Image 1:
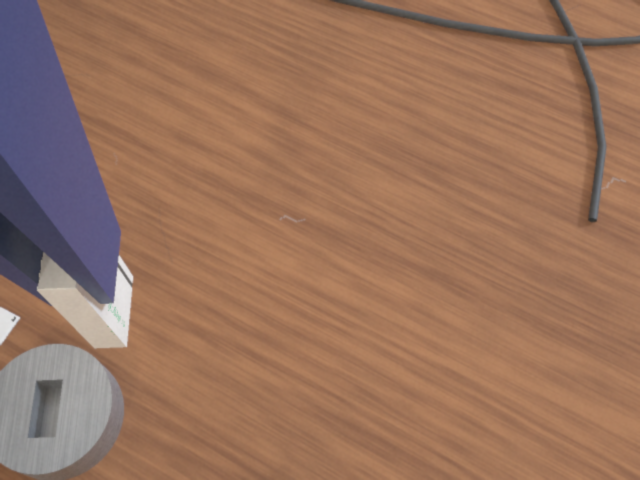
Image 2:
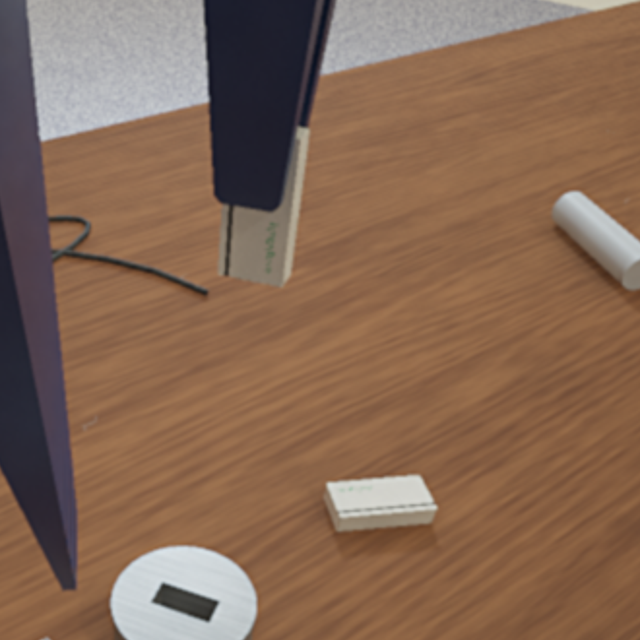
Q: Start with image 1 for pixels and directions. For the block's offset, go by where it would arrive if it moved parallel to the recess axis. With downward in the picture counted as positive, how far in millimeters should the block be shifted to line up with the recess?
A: +3 mm
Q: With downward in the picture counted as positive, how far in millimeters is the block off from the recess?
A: -3 mm
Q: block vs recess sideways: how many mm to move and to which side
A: 44 mm, left
